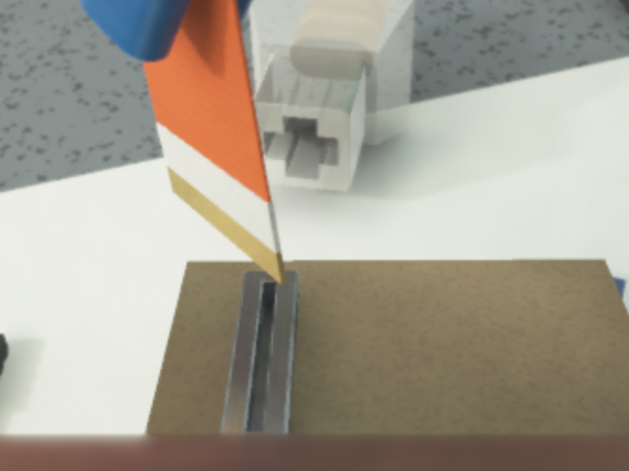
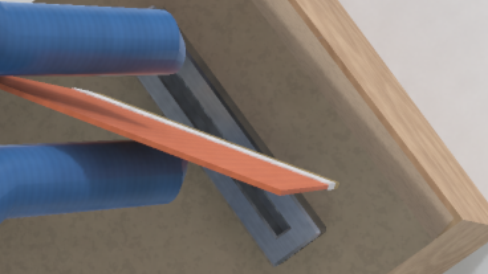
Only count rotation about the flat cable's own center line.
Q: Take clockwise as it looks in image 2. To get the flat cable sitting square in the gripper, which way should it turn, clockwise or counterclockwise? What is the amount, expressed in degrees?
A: 21° counterclockwise

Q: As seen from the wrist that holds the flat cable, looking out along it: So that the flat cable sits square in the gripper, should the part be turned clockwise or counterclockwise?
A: Counterclockwise

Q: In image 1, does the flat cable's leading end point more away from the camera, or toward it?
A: Away
